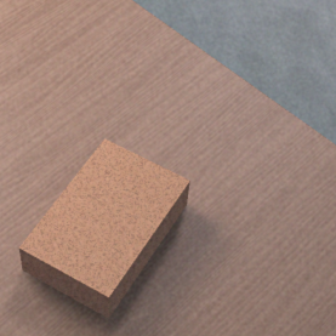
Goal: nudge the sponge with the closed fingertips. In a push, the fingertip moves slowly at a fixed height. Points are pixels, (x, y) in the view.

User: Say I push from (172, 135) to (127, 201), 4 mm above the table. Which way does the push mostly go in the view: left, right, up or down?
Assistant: down

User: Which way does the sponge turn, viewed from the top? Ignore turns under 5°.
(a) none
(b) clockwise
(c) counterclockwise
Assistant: a
